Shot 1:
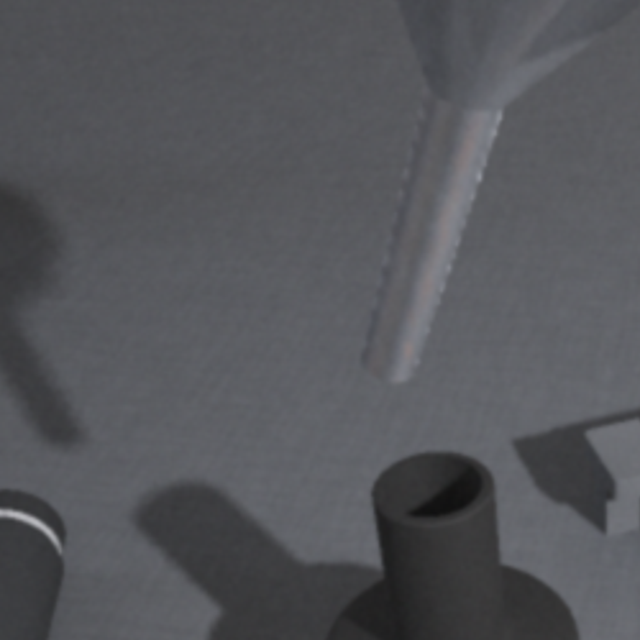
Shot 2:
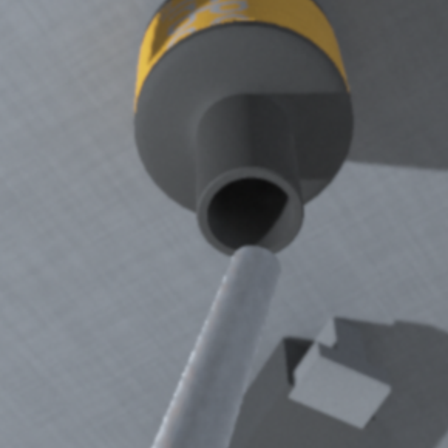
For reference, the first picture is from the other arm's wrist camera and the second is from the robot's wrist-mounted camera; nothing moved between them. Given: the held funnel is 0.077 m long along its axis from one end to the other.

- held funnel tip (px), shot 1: [387, 364]
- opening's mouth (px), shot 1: [432, 486]
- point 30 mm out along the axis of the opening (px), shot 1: [413, 312]
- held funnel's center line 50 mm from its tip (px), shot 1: [487, 17]
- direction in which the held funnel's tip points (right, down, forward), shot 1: [-0.30, 0.75, 0.59]
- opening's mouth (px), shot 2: [250, 215]
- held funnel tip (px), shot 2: [257, 264]
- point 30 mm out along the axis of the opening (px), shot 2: [258, 315]
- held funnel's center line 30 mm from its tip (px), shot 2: [203, 412]
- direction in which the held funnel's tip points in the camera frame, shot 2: [0.29, -0.62, 0.73]
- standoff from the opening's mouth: 24.3 mm
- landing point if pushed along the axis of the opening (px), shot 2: [250, 187]
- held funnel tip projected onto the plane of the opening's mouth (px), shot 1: [406, 503]

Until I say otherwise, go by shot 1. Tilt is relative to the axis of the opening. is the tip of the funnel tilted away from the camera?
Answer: yes

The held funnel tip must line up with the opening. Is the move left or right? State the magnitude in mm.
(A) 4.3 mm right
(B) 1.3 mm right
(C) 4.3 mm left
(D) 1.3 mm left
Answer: A

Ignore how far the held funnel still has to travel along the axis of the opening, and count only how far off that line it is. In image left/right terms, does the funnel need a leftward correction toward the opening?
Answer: No

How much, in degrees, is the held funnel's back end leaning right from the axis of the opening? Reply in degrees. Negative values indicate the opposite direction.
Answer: 19

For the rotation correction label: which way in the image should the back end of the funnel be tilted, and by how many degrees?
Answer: Left, 19°

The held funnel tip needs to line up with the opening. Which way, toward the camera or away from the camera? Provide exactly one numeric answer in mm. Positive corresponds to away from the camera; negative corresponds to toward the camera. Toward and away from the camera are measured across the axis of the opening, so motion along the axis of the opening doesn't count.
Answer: 3.4

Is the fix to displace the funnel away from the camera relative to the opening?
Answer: Yes
